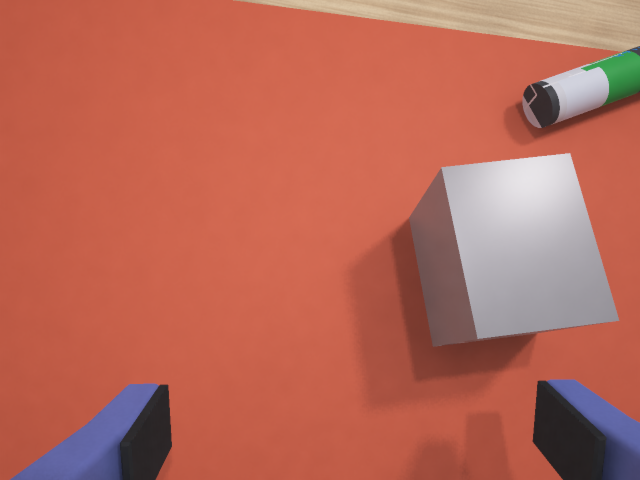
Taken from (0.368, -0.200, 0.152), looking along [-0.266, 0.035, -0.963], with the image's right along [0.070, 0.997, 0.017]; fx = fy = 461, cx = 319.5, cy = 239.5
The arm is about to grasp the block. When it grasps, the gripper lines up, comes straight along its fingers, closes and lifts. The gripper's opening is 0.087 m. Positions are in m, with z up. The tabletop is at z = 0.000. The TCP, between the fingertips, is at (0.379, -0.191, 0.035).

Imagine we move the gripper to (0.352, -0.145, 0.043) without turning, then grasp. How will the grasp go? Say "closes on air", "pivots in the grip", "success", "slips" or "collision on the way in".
success
